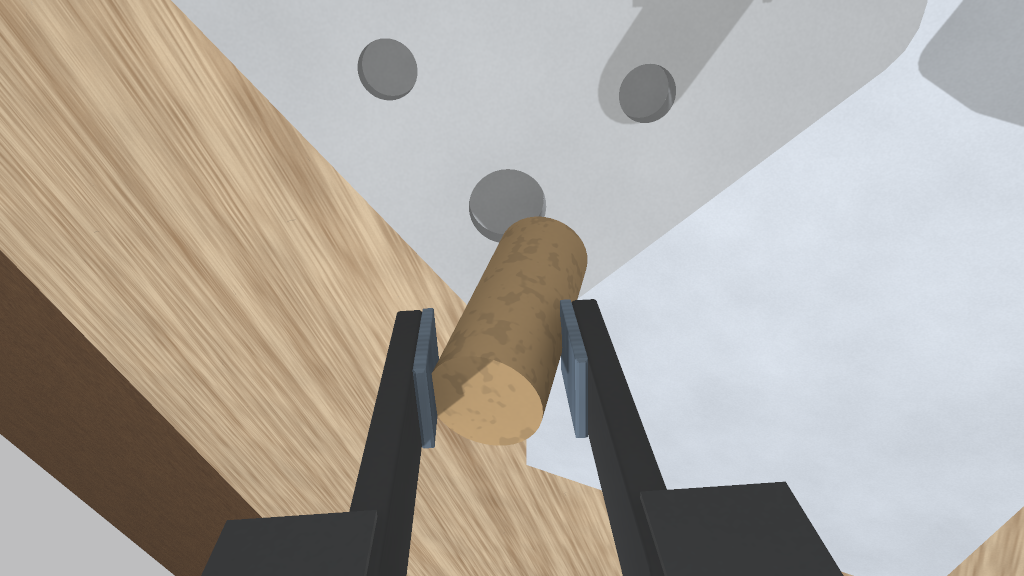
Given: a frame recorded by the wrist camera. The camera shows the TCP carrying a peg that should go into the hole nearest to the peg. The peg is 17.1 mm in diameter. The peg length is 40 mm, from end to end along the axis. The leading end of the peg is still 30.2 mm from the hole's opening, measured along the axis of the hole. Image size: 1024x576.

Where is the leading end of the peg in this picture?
x=542, y=256
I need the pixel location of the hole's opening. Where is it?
x=507, y=207
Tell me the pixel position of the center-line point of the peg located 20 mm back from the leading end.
x=517, y=319
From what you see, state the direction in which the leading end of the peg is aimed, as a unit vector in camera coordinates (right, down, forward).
[0.24, -0.56, 0.79]
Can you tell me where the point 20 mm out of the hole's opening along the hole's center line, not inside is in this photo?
x=511, y=237
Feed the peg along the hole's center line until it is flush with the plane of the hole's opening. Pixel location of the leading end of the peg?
x=531, y=207
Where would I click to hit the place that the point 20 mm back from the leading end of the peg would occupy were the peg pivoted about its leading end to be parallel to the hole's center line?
x=553, y=302
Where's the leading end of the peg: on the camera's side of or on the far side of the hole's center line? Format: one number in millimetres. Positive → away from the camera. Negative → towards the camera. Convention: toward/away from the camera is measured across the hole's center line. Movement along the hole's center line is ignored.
1.1
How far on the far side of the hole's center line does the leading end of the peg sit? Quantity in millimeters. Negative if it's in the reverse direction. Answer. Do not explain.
1.1
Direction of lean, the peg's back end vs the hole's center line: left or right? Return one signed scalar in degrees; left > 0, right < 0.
18
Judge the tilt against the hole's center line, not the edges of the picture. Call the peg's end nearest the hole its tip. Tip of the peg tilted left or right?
Right
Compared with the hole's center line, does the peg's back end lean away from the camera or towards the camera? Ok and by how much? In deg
7° away
